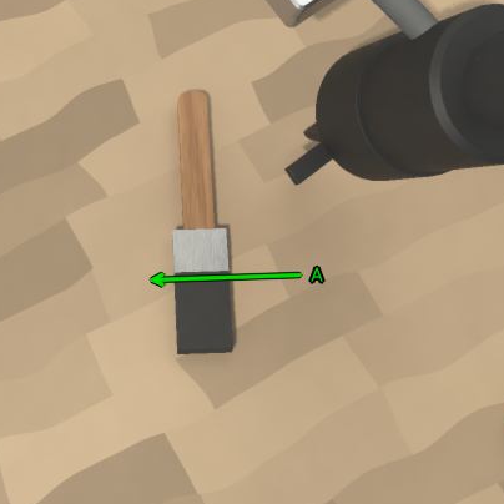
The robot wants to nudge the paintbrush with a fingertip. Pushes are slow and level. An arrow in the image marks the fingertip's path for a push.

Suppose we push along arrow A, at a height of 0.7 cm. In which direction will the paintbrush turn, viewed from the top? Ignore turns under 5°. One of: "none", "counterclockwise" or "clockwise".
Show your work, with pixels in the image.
The push goes from (299, 275) to (152, 279).
In the image, it goes mostly left.
The center of mass is at (198, 231).
The push's line passes below the center of mass.
Pushing left, below the center of mass, turns it clockwise.
Answer: clockwise
